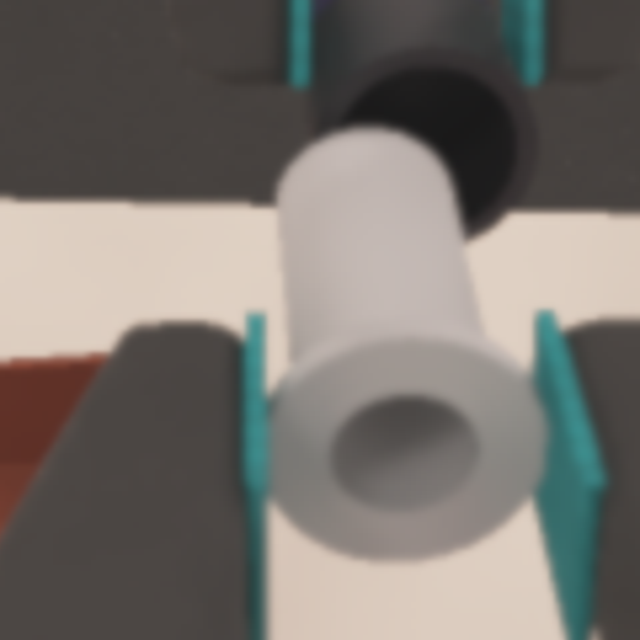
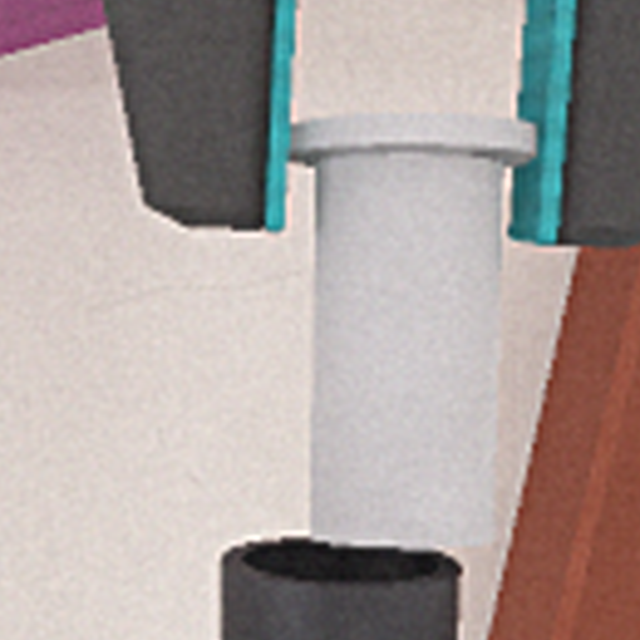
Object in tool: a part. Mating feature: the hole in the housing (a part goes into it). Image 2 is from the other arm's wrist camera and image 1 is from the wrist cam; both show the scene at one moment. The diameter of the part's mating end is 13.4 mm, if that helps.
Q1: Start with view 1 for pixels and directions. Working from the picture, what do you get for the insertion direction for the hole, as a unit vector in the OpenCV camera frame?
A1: [-0.02, -0.40, 0.92]
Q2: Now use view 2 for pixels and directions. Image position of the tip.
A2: [400, 538]
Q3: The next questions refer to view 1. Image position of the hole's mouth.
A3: [426, 151]
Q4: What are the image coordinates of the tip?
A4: [364, 206]
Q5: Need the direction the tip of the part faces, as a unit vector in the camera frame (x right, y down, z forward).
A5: [-0.03, -0.50, 0.87]
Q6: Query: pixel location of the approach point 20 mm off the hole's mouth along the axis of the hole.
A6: [459, 274]
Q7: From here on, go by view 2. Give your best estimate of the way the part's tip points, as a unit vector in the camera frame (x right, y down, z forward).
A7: [-0.01, 1.00, 0.08]
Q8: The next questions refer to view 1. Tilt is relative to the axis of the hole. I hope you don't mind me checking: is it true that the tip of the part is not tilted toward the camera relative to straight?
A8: No
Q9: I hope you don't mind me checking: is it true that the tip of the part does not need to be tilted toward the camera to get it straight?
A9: Yes
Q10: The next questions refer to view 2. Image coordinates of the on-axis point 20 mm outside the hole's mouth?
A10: [351, 276]
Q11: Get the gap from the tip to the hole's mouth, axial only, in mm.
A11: 0.9
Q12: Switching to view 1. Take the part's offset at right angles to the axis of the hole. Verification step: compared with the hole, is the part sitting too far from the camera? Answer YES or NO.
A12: YES
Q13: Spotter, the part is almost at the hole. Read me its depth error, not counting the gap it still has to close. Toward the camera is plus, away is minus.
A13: -2.9 mm
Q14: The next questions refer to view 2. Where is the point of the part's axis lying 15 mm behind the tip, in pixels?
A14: [405, 331]
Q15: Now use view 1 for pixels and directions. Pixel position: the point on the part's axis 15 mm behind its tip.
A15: [382, 321]
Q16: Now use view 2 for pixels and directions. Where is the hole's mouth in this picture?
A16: [340, 561]
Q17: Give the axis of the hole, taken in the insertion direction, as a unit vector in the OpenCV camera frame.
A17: [-0.02, 0.98, 0.20]
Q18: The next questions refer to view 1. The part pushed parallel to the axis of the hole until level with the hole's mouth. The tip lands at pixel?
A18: [363, 201]
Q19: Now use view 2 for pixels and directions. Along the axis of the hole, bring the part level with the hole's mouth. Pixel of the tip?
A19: [400, 550]
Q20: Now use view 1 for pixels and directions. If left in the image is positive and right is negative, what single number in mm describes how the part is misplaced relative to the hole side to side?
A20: +5.5 mm
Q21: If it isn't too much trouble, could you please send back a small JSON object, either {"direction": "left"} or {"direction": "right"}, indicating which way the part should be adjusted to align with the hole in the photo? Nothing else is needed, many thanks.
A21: {"direction": "right"}
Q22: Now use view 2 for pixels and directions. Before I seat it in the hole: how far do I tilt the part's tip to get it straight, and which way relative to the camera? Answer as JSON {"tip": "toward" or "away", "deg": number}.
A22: {"tip": "away", "deg": 6.4}
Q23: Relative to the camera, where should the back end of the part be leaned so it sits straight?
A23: Toward the camera
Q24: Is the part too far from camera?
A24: Yes
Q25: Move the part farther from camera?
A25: No
